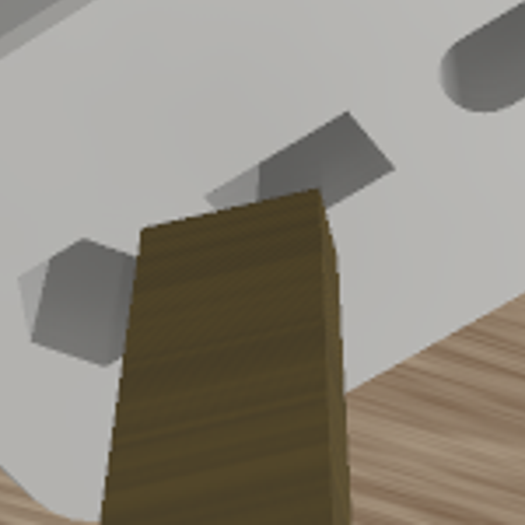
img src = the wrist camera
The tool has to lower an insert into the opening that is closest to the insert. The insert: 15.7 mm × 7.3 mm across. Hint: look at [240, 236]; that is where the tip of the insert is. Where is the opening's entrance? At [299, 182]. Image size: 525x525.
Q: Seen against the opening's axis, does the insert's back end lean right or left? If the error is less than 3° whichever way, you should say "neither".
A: neither
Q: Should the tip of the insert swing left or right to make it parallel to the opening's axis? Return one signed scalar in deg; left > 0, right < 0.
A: -1
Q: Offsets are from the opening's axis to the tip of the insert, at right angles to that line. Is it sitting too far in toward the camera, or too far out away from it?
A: Too far in toward the camera
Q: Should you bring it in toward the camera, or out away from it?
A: Out away from it
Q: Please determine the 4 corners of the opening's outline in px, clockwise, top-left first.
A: [203, 196], [347, 110], [396, 168], [253, 252]
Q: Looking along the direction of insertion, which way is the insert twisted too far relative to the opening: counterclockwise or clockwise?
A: clockwise
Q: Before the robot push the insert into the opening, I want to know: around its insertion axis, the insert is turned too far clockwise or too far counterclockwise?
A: Too far clockwise
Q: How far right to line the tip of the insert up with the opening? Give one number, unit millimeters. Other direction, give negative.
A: +5.1
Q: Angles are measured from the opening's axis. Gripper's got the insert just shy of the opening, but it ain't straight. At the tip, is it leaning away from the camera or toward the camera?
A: Away
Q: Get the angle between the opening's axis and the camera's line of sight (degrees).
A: 38
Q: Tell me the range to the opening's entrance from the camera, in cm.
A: 15.8 cm
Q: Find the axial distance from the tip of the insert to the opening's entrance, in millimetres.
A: 11.2
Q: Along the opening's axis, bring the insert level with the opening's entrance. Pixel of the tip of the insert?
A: [246, 155]
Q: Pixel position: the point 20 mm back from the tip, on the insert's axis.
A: [233, 397]
